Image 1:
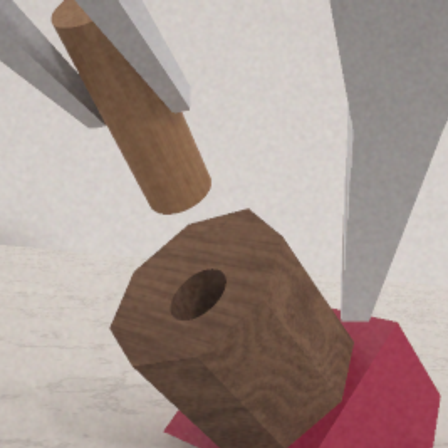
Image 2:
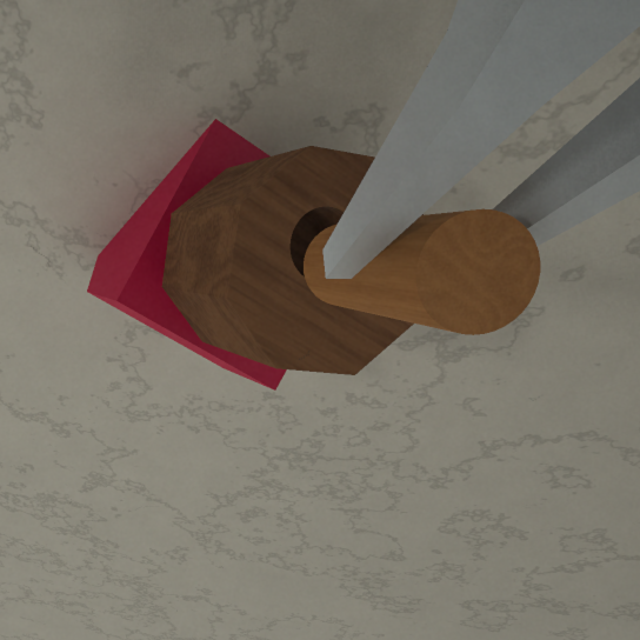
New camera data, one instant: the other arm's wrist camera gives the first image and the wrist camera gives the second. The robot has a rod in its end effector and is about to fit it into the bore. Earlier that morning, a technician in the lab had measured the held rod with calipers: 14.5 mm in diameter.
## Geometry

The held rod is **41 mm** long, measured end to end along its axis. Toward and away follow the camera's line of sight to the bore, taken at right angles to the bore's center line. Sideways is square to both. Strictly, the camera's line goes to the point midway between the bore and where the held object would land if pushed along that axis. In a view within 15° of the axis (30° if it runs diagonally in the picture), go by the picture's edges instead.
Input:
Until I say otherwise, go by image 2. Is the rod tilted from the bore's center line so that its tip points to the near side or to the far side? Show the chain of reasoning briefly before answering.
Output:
Tip at [344, 264]
30 mm back along its center line: [431, 270]
If it were straight, that would be at [477, 271]
The difference has a component of 42.0 px to the near side
At about 6.44 px/mm, that's 42.0 / 6.44 = 6.5 mm
Its back end leans asin(6.5 / 30) = 13° that way, so its tip points to the far side
So: far side

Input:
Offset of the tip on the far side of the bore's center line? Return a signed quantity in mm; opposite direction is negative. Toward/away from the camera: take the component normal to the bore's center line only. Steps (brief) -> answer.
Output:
Image 2: tip at [344, 264], bore at [324, 244]
Image 1: tip at [180, 191], bore at [197, 294]
Let g be the gap along the axis, d the offset away from image 2's camera, and s the offset downward in image 2
s ≈ 3.7 mm
In image 2 it looks 3.5 mm out along the axis: 0.53 g + 0.85 d - 0.02 s = 3.5
In image 1 it looks 18.9 mm out along the axis: 0.83 g + 0.35 d + 0.43 s = 18.9
Solving: g = 25.9 mm, d = -11.9 mm
So: -11.9
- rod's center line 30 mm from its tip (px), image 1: [117, 61]
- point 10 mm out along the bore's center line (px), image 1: [174, 267]
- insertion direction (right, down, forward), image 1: [0.48, 0.54, 0.70]
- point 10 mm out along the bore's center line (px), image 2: [352, 244]
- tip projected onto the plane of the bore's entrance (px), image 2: [273, 261]
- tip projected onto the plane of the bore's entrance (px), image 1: [241, 271]
